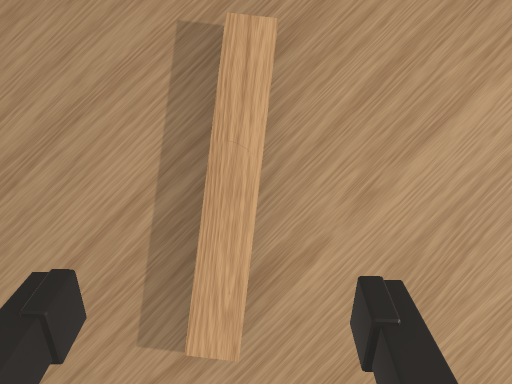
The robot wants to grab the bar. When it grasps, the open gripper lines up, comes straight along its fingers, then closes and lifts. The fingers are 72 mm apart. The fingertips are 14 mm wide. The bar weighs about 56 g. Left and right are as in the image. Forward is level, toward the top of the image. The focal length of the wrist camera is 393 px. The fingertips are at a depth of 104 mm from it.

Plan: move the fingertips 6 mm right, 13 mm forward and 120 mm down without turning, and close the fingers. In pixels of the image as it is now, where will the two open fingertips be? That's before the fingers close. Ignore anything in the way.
(186, 224) and (312, 227)

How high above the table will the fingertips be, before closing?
8 mm

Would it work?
Yes

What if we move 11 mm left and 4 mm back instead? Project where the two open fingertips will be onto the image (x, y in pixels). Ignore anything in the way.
(41, 310) and (312, 316)

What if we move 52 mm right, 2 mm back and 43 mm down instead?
(271, 274) and (464, 278)

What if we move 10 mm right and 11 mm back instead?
(120, 335) and (393, 341)

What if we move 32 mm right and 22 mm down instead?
(211, 279) and (436, 284)

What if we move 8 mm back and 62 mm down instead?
(147, 280) and (317, 284)

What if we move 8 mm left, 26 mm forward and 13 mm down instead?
(77, 196) and (316, 201)

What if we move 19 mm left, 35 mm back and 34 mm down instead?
(70, 372) and (276, 377)
